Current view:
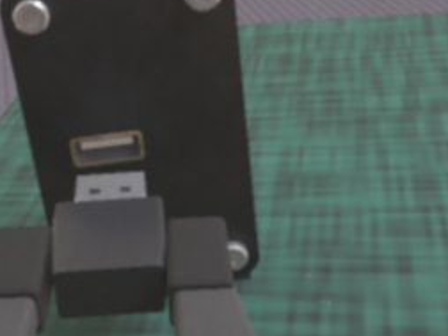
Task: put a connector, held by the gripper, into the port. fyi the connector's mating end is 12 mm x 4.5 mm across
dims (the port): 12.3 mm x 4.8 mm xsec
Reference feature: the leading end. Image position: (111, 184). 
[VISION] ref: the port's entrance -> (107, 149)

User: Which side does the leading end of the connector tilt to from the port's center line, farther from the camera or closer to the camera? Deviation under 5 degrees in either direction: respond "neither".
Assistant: neither
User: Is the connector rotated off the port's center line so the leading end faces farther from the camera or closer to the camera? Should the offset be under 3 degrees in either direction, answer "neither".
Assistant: neither
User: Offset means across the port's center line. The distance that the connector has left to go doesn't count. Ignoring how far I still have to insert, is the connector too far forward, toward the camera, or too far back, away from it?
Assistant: It's too far back.
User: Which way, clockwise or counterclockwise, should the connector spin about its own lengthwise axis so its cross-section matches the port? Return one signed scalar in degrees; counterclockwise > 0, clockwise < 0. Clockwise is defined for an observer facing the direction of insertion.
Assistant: 4
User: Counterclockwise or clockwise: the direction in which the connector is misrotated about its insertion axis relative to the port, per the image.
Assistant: clockwise
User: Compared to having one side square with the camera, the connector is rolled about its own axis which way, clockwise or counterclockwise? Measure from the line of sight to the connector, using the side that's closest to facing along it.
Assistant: Counterclockwise
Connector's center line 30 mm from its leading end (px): (109, 290)
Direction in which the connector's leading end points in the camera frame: [-0.03, -0.48, 0.88]
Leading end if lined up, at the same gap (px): (105, 170)
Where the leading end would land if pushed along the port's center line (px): (112, 162)
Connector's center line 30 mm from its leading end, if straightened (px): (104, 285)
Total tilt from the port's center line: 2 degrees
